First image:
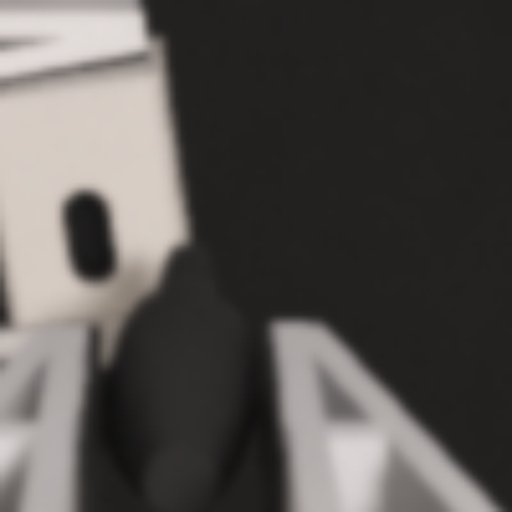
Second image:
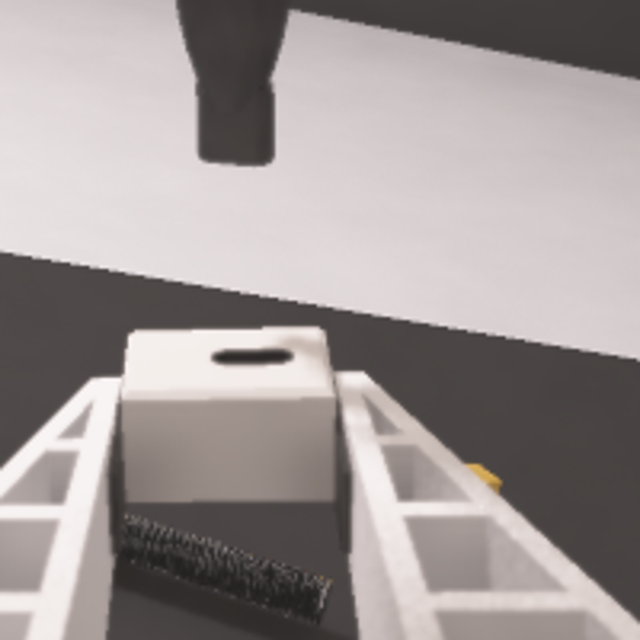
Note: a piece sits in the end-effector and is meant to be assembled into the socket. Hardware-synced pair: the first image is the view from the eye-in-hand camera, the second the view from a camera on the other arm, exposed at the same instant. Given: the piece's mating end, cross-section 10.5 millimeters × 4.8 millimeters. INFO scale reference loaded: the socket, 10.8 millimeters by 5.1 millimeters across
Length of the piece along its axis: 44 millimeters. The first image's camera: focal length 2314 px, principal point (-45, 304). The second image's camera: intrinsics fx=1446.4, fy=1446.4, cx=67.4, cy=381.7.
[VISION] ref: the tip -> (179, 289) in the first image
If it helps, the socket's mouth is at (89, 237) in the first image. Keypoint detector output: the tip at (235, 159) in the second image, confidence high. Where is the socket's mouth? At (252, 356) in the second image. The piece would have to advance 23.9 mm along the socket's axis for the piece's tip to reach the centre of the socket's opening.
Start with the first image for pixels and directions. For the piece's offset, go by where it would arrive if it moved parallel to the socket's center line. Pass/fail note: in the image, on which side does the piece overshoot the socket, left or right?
Right
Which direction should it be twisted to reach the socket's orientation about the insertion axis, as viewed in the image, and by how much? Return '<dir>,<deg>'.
counterclockwise,24
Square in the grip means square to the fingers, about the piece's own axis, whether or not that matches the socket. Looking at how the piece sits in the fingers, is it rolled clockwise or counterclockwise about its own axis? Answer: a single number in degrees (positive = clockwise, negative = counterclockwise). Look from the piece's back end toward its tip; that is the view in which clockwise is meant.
17
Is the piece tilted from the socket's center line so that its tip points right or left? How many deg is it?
0 degrees
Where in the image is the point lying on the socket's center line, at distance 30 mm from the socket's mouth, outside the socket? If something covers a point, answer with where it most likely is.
(79, 340)
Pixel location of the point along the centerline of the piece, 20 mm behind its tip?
(180, 367)
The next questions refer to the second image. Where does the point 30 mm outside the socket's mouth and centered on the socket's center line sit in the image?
(249, 136)
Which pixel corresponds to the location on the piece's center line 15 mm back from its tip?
(234, 45)
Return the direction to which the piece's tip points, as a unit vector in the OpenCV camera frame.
[0.07, 0.90, 0.44]
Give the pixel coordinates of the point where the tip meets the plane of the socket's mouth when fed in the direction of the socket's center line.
(238, 326)
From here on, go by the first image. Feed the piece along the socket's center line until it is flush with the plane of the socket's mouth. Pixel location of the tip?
(179, 210)
